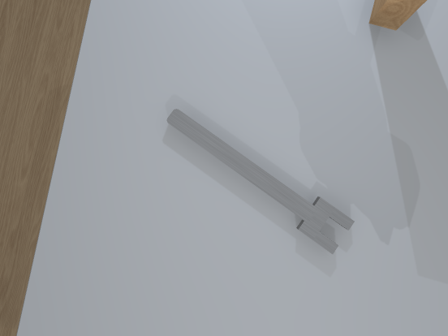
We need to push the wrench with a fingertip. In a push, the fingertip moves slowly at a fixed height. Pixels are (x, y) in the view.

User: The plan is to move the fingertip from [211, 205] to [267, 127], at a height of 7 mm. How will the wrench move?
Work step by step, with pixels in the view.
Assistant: In the view, it goes mostly up.
The center of mass is at [262, 180].
The push's line passes left of the center of mass.
Pushing up, left of the center of mass, turns it clockwise.
Answer: It slides, and turns clockwise by about 35° (seen from above).
